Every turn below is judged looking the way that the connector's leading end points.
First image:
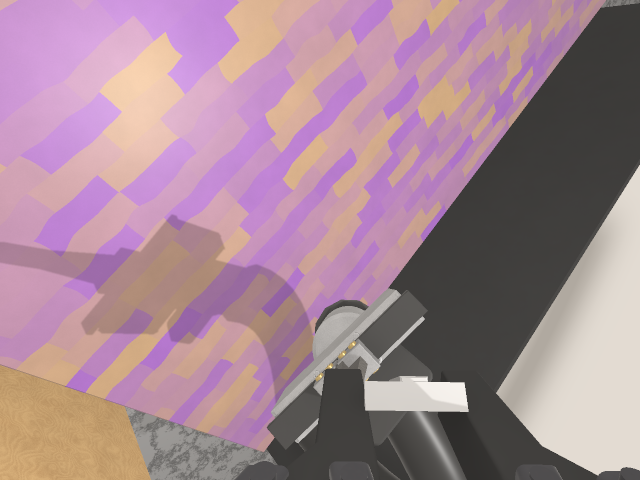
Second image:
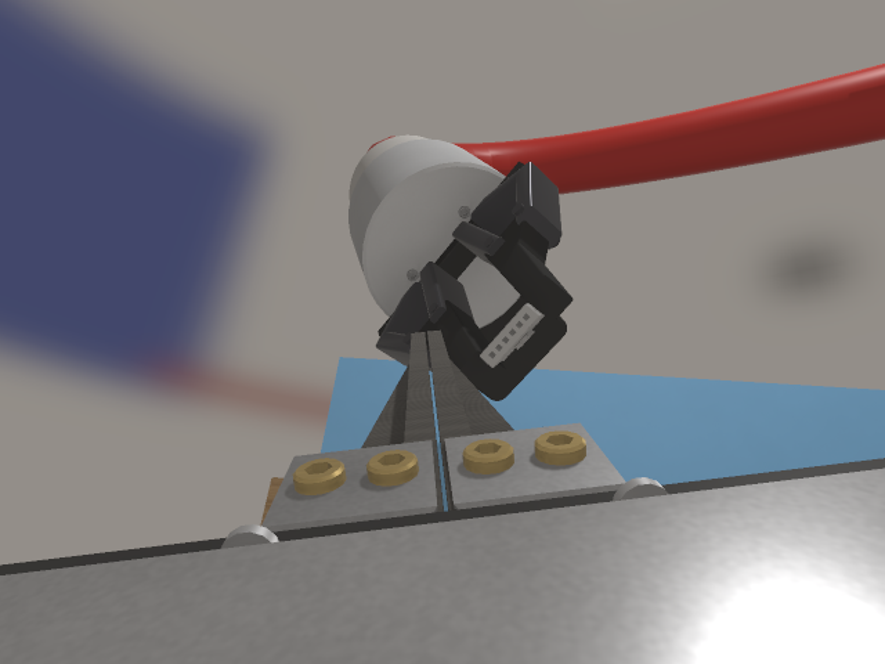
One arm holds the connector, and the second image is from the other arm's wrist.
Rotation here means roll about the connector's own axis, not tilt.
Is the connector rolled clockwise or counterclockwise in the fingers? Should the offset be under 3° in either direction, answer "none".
none
